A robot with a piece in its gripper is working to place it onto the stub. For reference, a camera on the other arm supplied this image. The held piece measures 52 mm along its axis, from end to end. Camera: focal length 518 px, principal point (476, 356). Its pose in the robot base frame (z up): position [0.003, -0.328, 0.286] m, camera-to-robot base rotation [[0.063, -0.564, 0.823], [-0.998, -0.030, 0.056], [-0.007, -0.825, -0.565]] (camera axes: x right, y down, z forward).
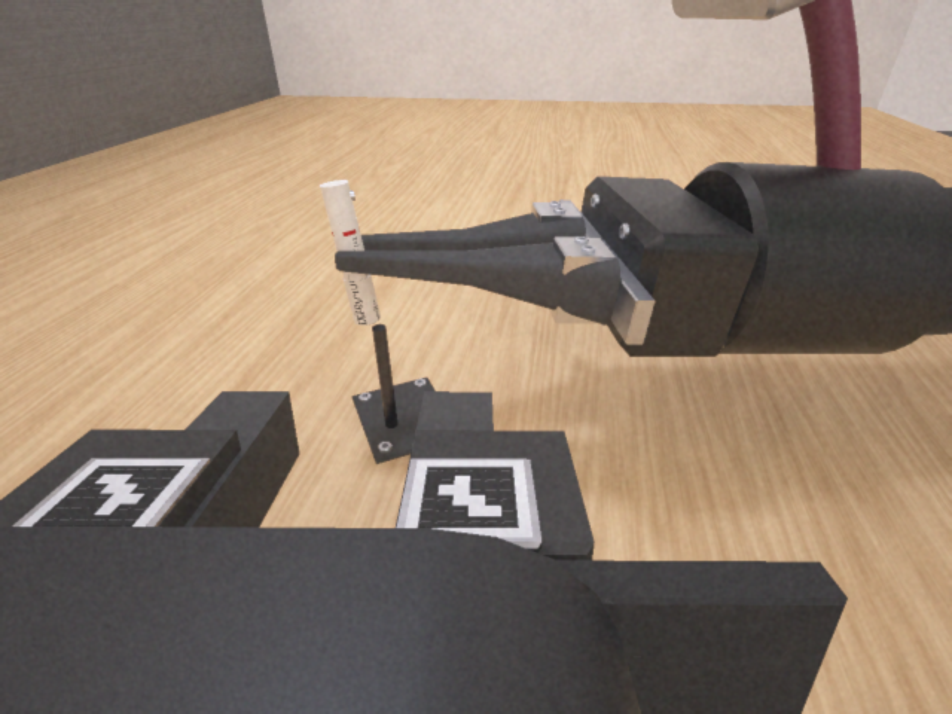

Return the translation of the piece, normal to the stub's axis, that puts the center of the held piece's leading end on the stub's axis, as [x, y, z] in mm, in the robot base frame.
[-3.3, -5.0, 0.0]

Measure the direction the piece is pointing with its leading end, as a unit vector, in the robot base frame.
[-0.07, -0.12, -0.99]

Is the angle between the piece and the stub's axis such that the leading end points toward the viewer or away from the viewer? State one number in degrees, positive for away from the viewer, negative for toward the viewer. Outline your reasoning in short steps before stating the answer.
If it were straight, the piece would be seen about 60° from end-on
It's seen about 66° from end-on
Its tail end leans 66 - 60 = 6° away from the viewer, so its leading end points toward the viewer
So: -6

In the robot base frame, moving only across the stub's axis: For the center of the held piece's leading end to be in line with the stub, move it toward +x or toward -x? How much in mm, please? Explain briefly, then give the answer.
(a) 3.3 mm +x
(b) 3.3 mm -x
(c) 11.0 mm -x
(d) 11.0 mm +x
Move to the right ≈ 3.8 mm, along [0.29, -0.96, 0.00]
Move away from the viewer ≈ -4.6 mm, along [0.96, 0.29, 0.00]
x: 3.8 × 0.29 + -4.6 × 0.96 = -3.3 mm
So: b

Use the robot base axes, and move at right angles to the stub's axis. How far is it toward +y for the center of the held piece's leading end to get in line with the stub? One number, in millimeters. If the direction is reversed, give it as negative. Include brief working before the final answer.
Move to the right ≈ 3.8 mm, along [0.29, -0.96, 0.00]
Move away from the viewer ≈ -4.6 mm, along [0.96, 0.29, 0.00]
y: 3.8 × -0.96 + -4.6 × 0.29 = -5.0 mm
So: -5.0

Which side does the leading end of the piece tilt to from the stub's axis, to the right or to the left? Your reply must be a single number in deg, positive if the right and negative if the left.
5

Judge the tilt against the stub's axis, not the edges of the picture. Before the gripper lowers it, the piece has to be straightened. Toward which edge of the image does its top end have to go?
Right

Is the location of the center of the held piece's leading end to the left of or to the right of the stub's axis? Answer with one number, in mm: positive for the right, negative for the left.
-3.8

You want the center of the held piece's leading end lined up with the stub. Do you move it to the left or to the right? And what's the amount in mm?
3.8 mm right

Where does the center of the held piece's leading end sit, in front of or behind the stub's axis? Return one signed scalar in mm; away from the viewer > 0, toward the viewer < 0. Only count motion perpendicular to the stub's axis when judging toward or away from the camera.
4.6

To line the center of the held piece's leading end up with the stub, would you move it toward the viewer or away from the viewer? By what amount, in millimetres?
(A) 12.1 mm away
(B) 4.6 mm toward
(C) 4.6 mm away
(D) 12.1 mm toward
B

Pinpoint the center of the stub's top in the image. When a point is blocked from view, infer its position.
(379, 327)

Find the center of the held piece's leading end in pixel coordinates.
(367, 319)

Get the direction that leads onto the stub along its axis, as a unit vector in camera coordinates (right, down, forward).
[0.01, 0.83, 0.57]

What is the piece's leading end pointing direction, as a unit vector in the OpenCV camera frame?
[0.12, 0.86, 0.50]

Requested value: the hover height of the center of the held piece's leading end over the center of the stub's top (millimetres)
1.2

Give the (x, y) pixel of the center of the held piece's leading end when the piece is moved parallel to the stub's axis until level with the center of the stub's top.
(368, 322)
